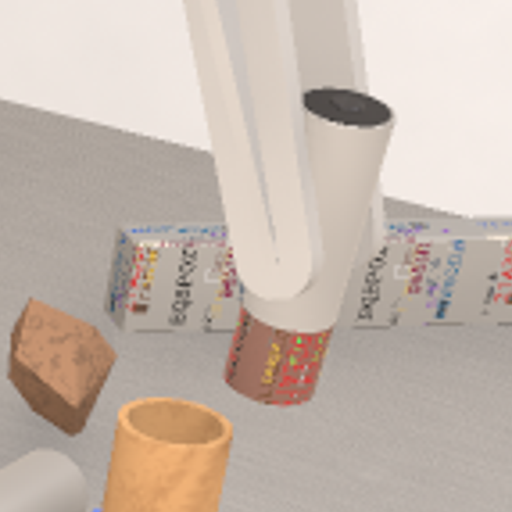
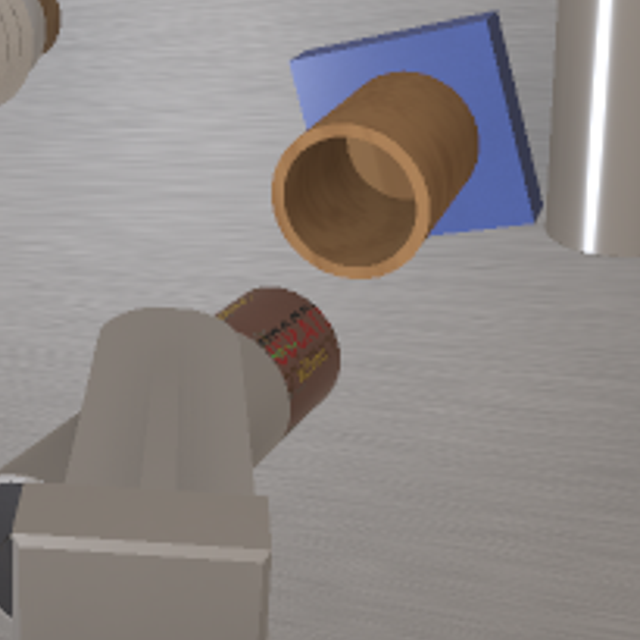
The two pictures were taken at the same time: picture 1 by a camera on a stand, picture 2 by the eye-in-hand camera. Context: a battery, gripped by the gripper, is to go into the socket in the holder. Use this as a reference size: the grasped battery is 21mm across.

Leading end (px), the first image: (268, 383)
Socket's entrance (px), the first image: (175, 422)
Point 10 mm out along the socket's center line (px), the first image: (183, 383)
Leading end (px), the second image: (281, 347)
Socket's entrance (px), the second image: (348, 202)
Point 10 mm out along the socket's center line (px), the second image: (328, 223)
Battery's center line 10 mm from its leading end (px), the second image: (254, 370)
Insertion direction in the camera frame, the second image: [0.47, -0.25, 0.85]
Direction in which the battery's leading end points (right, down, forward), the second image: [0.54, -0.20, 0.82]
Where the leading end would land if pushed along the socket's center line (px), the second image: (292, 334)
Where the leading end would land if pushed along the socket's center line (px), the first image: (264, 403)

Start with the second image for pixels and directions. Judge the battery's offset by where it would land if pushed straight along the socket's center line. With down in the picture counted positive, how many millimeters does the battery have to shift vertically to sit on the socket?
-24.8 mm

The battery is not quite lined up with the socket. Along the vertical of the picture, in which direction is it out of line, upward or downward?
Downward

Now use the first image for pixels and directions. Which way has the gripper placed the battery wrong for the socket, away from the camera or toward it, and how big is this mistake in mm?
Away from the camera, 18.4 mm.
